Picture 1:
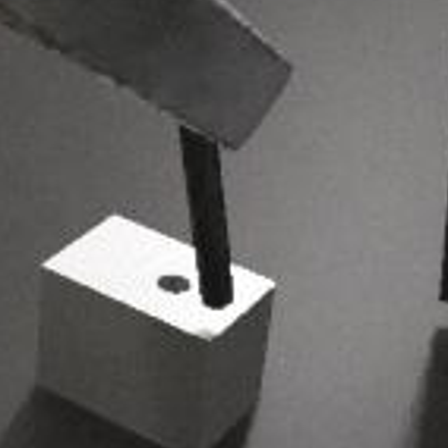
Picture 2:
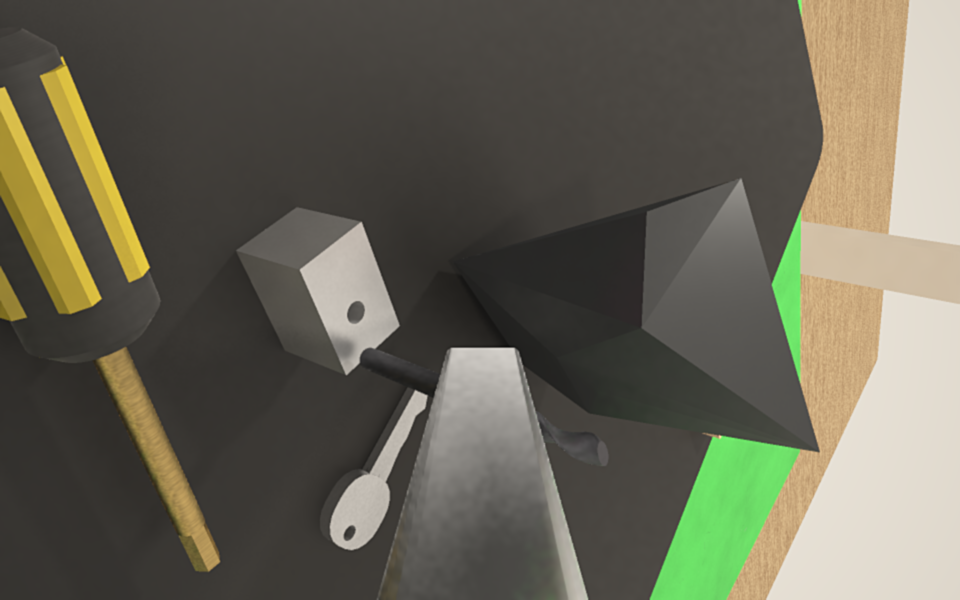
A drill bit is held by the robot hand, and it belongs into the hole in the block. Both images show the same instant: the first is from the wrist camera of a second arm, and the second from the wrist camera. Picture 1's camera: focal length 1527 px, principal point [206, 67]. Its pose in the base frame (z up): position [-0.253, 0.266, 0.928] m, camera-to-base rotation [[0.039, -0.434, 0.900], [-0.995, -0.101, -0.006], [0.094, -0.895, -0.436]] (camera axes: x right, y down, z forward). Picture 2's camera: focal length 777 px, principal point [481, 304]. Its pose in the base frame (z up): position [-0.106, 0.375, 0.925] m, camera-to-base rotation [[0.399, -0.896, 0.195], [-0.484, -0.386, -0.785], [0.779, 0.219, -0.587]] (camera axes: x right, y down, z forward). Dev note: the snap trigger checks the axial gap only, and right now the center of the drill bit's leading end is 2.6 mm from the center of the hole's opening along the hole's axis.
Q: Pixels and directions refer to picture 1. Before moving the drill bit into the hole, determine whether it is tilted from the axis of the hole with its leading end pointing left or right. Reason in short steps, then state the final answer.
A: Leading end at [217, 301]
20 mm back along its center line: [202, 166]
If it were straight, that would be at [234, 163]
The difference has a component of 31.8 px left
At about 8.41 px/mm, that's 31.8 / 8.41 = 3.8 mm
Its tail end leans asin(3.8 / 20) = 11° that way, so its leading end points right
Answer: Right

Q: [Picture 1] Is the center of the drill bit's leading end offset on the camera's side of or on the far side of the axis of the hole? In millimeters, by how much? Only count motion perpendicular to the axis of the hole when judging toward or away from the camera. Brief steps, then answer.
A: Picture 1: leading end at [217, 301], hole at [173, 283]
Picture 2: leading end at [367, 357], hole at [356, 312]
Let g be the gap along the axis, d the offset away from picture 1's camera, and s the offset to the right in picture 1
s ≈ 5.8 mm
In picture 1 it looks -1.7 mm out along the axis: 0.83 g + 0.56 d - 0.01 s = -1.7
In picture 2 it looks 7.8 mm across the axis (down is positive): -0.98 d + 0.19 s = 7.8
Solving: g = 2.6 mm, d = -6.8 mm
Answer: 6.8 mm to the camera's side

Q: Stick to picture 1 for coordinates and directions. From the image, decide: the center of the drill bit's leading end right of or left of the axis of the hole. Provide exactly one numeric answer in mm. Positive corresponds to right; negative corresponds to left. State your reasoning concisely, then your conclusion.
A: Leading end at [217, 301], hole at [173, 283]
Gap along the axis ≈ 2.6 mm
Pushed straight in, it lands at [215, 319]
Its miss has a component of 45.7 px right
Scale that way ≈ 7.84 px/mm
Offset = 45.7 / 7.84 = 5.8 mm
Answer: +5.8

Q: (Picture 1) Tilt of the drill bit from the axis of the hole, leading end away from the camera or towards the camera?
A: Away
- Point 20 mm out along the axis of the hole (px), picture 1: [187, 150]
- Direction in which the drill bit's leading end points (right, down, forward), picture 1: [0.10, 0.88, 0.46]
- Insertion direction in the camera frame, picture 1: [-0.09, 0.90, 0.44]
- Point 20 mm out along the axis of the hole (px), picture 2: [431, 337]
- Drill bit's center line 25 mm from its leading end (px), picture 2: [446, 389]
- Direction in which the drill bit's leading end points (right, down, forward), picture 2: [-0.66, -0.17, 0.73]
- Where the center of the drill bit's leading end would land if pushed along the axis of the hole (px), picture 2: [358, 354]

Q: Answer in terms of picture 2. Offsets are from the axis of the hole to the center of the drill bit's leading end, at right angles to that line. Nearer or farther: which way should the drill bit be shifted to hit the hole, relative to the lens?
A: Nearer

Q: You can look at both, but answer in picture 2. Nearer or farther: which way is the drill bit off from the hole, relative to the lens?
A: Farther
